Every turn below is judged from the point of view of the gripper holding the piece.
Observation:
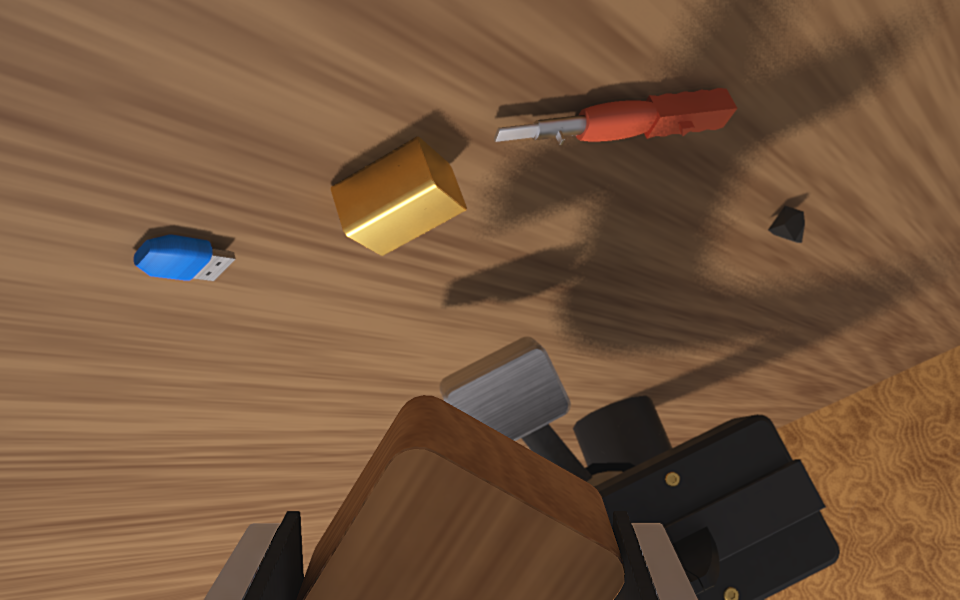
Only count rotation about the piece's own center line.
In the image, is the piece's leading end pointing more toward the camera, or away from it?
away
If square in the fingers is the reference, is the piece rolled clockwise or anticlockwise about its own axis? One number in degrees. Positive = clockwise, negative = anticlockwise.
31
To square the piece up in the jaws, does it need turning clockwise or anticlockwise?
anticlockwise
